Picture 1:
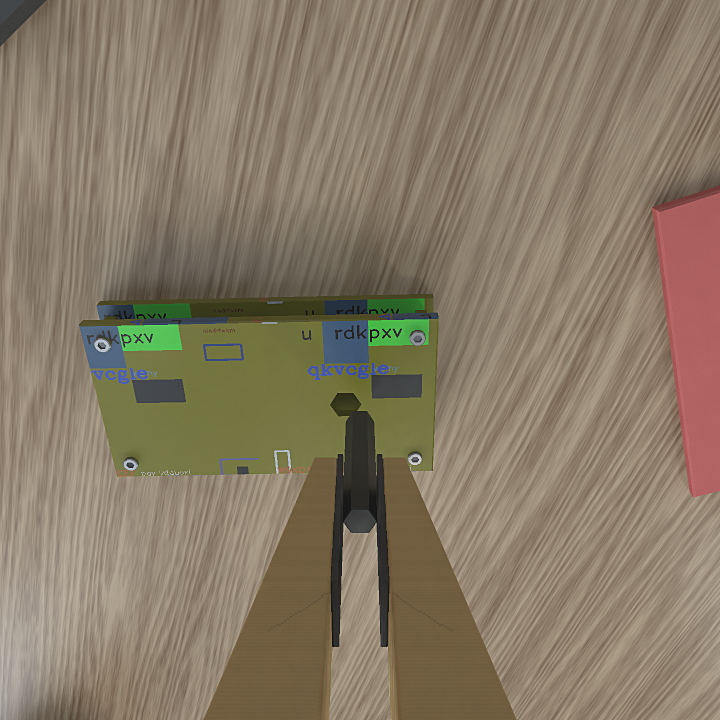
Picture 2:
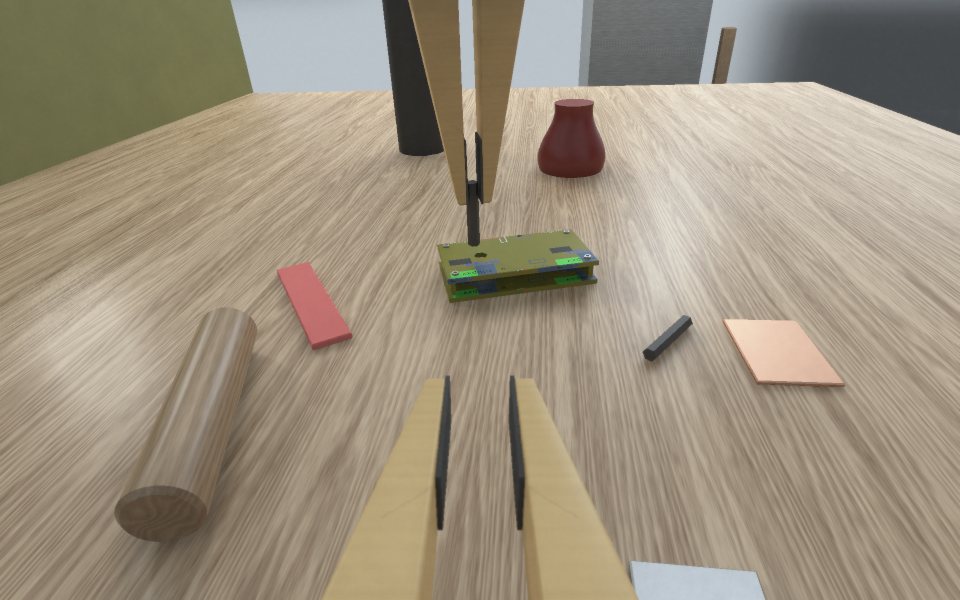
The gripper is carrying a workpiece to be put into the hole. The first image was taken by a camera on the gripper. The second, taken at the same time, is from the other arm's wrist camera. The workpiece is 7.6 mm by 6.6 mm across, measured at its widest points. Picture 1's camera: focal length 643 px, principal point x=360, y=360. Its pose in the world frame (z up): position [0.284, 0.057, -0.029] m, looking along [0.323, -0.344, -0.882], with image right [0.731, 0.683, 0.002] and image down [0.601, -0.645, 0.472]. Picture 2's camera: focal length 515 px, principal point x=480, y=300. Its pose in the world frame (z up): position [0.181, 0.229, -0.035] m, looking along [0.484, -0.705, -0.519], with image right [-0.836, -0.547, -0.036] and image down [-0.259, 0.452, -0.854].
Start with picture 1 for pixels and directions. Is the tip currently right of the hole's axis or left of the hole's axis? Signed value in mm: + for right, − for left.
4.0
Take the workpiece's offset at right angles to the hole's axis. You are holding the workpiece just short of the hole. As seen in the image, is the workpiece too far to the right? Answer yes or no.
Yes
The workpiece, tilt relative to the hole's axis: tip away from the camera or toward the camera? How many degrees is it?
away, 2 degrees
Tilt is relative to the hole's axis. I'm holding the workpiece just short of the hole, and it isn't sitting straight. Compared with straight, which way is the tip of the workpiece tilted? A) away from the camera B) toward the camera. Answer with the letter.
A
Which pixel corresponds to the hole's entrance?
x=345, y=404
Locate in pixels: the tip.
x=360, y=420
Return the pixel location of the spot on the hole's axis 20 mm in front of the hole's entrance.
x=344, y=446
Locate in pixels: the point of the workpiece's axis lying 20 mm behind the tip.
x=360, y=464
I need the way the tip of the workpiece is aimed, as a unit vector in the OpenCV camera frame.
[0.00, -0.44, 0.90]
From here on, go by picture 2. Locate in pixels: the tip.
x=474, y=244
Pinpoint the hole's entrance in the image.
x=480, y=255
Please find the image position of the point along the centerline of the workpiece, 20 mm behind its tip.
x=472, y=214
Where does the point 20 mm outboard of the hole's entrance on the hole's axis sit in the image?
x=479, y=226
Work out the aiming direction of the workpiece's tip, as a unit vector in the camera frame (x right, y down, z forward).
[0.03, 0.83, 0.55]
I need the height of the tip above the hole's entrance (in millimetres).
8.3 mm
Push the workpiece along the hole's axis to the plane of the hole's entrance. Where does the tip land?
x=474, y=256
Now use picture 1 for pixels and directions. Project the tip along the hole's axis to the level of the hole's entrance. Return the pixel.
x=359, y=404
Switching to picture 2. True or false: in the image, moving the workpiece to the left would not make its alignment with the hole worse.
False
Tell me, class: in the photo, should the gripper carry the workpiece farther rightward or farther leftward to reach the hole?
It should carry it farther rightward.
